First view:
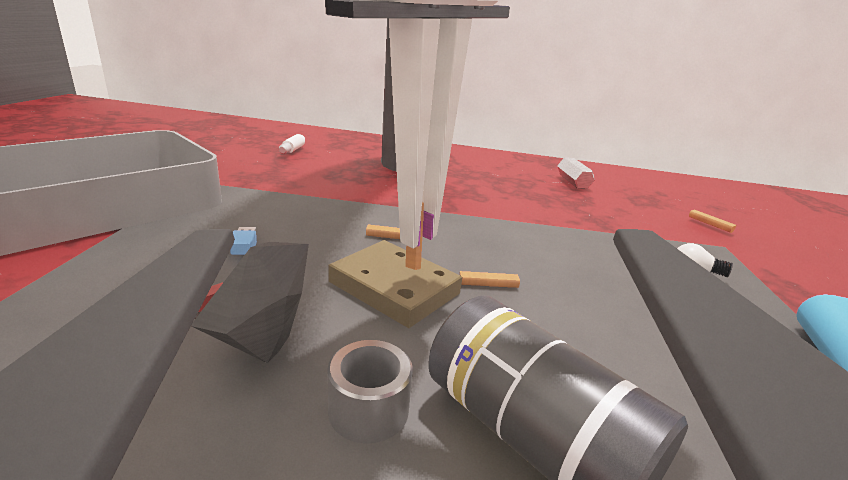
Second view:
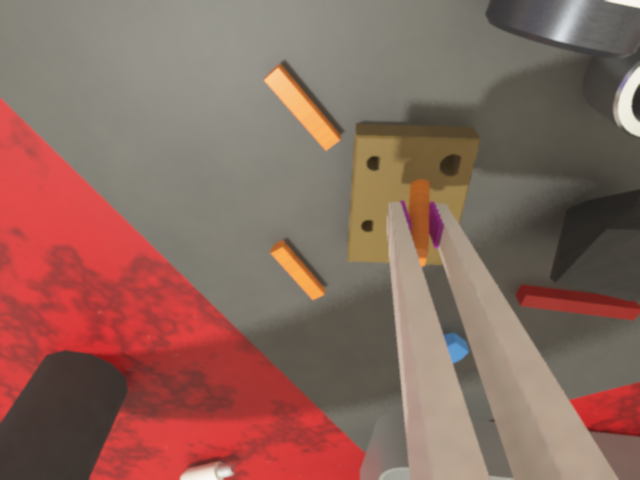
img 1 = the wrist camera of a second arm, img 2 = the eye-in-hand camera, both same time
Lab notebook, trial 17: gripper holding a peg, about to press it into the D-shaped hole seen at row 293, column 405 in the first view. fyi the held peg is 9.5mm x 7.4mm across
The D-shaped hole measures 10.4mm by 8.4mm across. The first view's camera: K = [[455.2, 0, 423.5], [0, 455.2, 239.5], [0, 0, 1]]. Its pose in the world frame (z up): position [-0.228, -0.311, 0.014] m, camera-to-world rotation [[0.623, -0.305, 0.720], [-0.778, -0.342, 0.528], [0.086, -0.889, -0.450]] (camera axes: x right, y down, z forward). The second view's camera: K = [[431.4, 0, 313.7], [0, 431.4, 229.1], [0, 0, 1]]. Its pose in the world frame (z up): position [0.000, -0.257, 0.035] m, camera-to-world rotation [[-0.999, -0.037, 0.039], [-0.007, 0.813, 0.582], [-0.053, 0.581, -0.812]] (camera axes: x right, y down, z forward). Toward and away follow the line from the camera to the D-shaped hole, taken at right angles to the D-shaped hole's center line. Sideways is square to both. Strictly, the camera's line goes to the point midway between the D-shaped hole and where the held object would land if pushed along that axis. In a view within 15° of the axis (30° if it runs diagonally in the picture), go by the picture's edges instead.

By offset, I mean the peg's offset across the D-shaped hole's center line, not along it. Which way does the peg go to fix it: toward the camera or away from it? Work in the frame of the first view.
Toward the camera, 14.5 mm.

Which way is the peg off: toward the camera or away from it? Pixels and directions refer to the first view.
Away from the camera, 14.5 mm.

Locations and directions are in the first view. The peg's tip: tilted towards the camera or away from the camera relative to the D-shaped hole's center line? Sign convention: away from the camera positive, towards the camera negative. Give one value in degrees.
-12

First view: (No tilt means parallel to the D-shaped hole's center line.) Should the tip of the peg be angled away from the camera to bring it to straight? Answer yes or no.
yes

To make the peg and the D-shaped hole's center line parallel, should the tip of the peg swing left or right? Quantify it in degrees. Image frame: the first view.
left, 2 deg
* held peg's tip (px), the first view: [413, 267]
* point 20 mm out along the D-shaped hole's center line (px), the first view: [407, 264]
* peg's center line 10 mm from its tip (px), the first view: [413, 251]
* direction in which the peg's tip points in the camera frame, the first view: [-0.05, 0.97, 0.25]
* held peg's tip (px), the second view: [421, 188]
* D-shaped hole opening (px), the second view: [452, 165]
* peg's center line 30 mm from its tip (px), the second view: [419, 238]
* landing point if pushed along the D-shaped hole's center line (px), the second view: [418, 177]
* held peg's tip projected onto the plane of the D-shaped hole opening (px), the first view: [412, 280]
